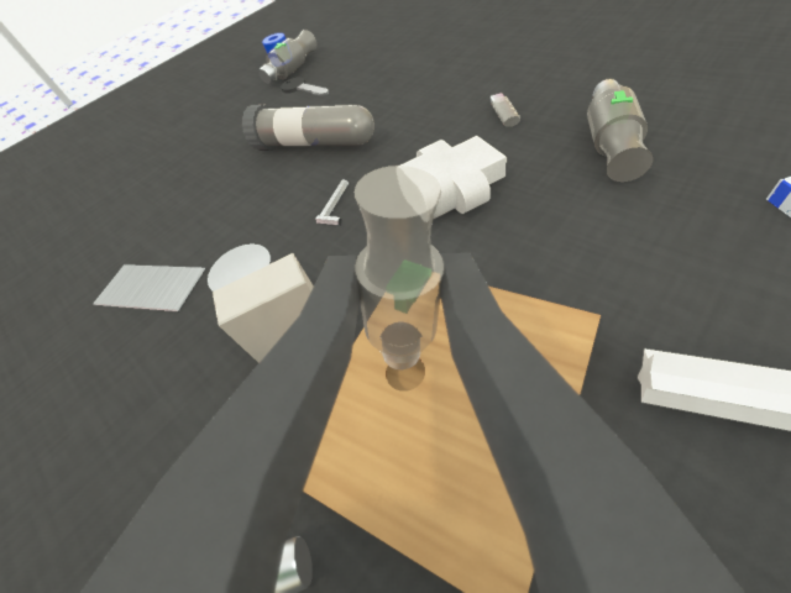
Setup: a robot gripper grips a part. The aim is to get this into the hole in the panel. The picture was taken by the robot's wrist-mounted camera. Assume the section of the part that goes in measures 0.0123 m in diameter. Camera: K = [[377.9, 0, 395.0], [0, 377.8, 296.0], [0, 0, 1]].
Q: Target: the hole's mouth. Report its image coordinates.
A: (405, 371)

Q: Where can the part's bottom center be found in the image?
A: (401, 354)

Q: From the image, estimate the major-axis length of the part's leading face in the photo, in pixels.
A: 35 px

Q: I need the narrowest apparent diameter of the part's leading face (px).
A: 30 px

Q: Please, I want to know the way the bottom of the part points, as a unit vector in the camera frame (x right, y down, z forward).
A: [0.02, 0.63, 0.78]

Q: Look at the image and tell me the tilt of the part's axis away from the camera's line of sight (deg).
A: 30°

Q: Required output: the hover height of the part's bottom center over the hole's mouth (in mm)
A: 7.4 mm

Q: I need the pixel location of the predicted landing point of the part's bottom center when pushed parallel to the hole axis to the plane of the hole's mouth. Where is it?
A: (405, 364)

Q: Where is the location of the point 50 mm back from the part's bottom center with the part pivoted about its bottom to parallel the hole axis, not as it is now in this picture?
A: (359, 253)

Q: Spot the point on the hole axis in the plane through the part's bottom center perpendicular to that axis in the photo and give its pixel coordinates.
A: (401, 362)

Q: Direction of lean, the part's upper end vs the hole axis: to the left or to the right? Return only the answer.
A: right

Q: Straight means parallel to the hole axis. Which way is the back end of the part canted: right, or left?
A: It's canted right.

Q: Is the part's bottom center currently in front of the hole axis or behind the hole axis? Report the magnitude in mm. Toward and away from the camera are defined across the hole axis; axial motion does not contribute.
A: behind, 2.8 mm

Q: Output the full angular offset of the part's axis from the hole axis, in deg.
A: 11°
